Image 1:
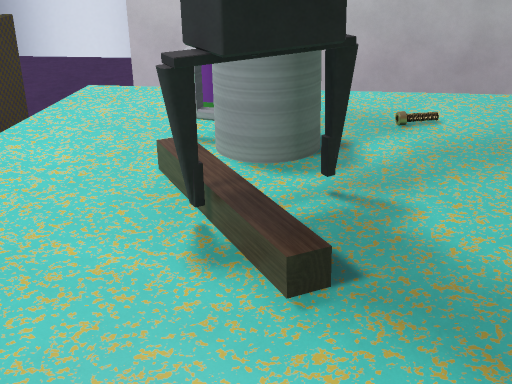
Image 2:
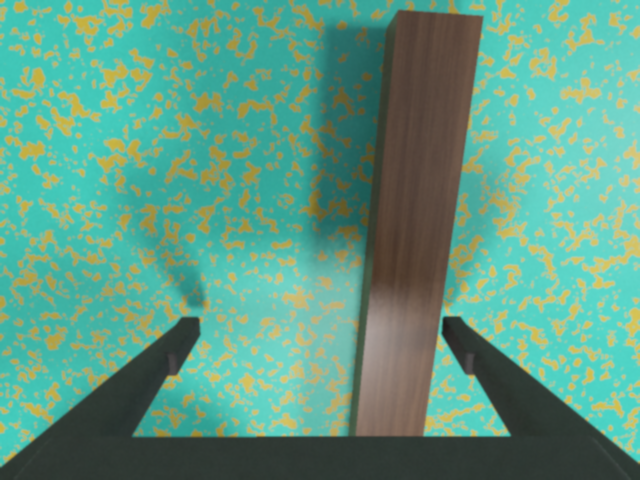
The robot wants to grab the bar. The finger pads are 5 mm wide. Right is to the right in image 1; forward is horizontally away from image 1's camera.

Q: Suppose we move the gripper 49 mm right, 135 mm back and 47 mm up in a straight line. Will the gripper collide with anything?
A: No
